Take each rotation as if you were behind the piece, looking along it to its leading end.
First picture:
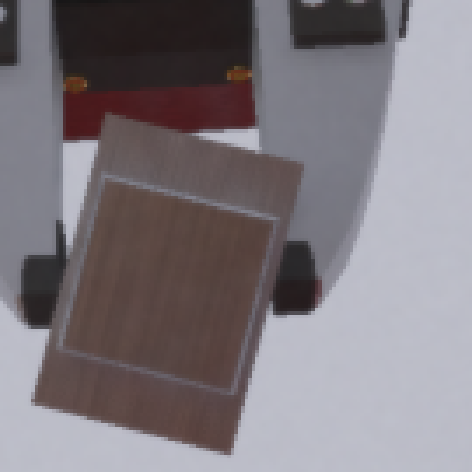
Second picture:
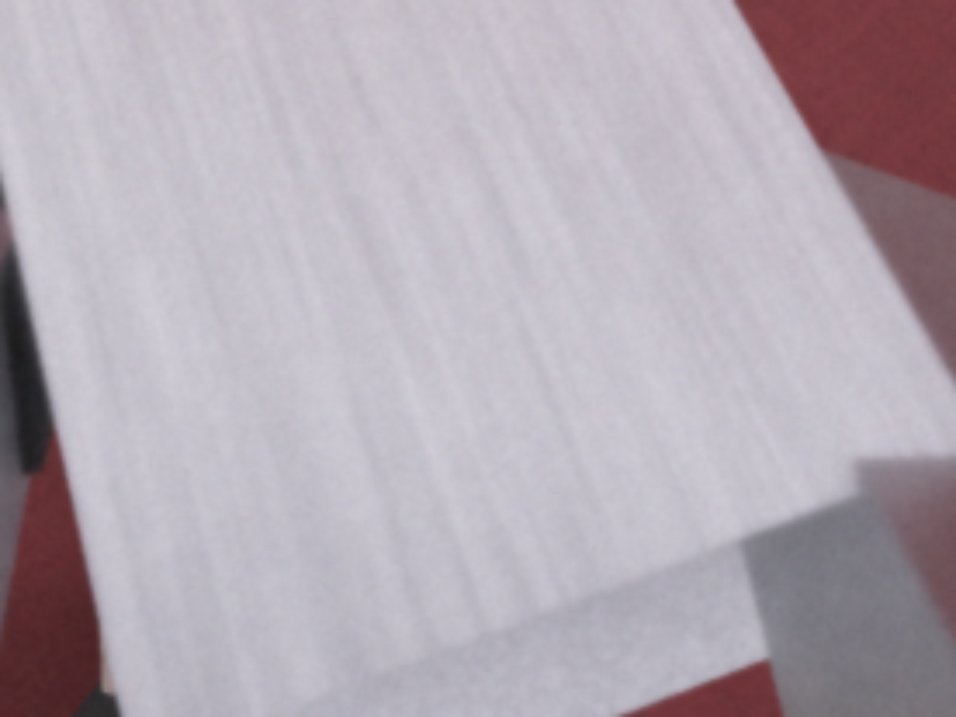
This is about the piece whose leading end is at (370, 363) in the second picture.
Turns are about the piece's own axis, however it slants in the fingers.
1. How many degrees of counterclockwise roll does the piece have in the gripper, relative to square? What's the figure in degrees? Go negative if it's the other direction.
+18

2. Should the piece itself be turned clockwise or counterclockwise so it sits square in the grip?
Clockwise
